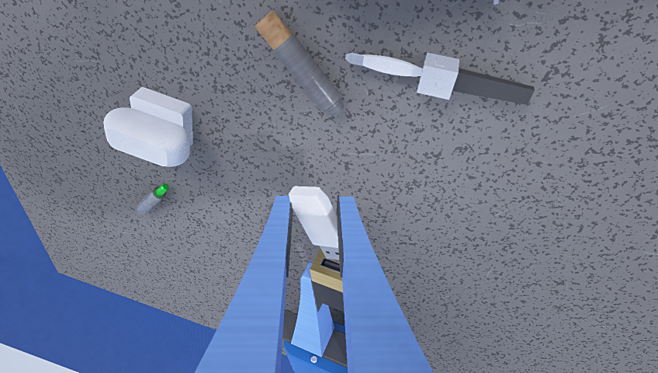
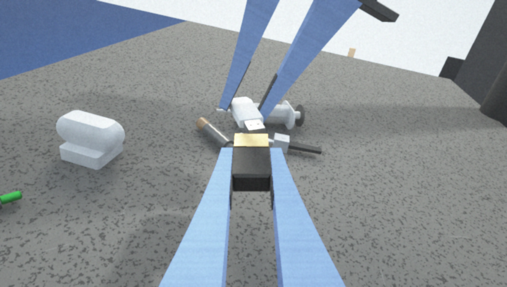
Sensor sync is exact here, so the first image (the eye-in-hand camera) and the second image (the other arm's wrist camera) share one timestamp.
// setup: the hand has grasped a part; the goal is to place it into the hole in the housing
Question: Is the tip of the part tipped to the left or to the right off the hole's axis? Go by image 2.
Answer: right
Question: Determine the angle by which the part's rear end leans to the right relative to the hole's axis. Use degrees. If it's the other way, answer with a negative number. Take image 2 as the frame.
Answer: -17
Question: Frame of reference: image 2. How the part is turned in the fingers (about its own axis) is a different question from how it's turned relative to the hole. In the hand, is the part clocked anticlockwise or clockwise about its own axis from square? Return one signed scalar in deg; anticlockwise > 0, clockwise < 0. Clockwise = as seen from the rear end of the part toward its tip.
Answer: -26
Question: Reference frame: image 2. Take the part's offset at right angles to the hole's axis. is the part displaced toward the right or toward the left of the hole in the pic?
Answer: toward the right
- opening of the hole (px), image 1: x=332, y=265
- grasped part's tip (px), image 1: x=337, y=256
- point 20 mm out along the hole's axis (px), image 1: x=329, y=244
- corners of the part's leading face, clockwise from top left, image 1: x=329, y=251, x=349, y=254, x=346, y=261, x=326, y=258
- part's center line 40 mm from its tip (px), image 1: x=309, y=201
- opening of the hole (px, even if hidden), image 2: x=251, y=142
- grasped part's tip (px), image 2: x=256, y=131
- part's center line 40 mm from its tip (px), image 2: x=240, y=104
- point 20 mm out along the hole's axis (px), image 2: x=251, y=125
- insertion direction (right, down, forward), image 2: [0.01, 0.59, -0.81]
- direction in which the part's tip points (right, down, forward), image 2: [0.31, 0.55, -0.77]
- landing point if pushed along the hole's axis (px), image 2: x=257, y=141
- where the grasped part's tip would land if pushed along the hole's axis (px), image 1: x=339, y=268
